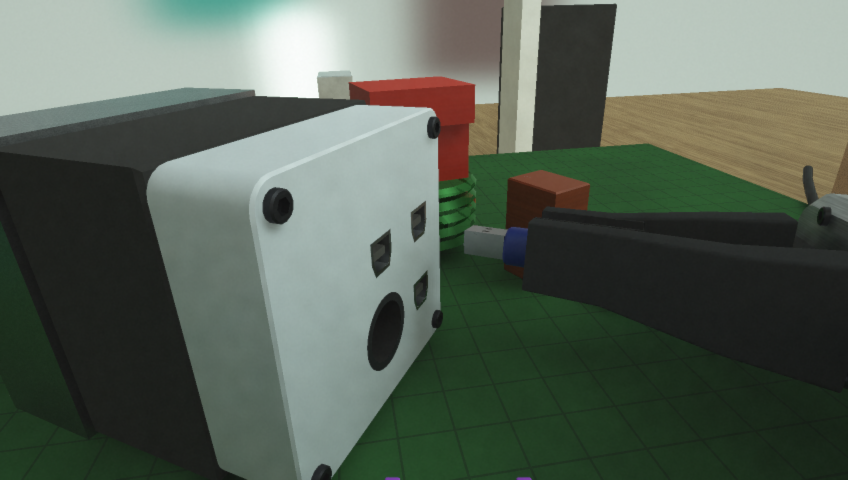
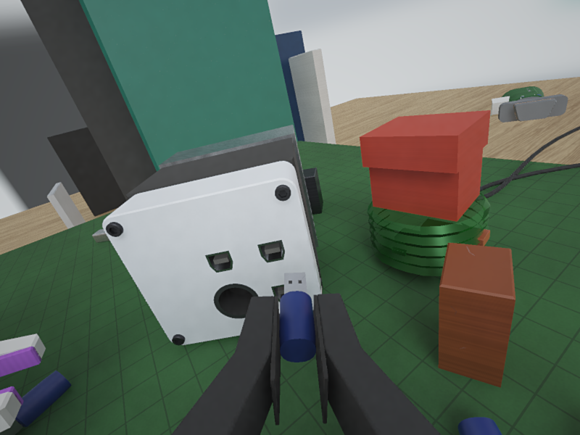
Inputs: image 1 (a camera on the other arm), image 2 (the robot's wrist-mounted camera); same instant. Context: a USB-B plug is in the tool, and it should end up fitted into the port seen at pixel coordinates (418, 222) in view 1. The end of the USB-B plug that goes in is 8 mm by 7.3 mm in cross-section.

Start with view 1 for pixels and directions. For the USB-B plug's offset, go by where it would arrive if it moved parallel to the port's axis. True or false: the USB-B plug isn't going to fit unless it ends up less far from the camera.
True
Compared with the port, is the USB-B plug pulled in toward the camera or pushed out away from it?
Pushed out
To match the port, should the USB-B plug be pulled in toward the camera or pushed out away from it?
Pulled in
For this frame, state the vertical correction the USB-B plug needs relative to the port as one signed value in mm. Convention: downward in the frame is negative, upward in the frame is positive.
+3.0 mm
